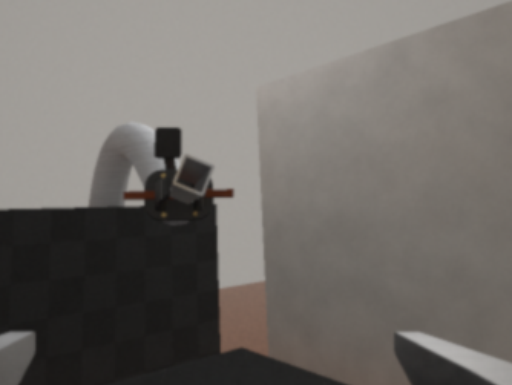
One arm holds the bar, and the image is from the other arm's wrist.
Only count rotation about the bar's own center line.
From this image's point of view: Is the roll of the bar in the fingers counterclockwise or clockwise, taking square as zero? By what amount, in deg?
Clockwise, 23.5 degrees
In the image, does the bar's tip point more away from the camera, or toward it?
Toward
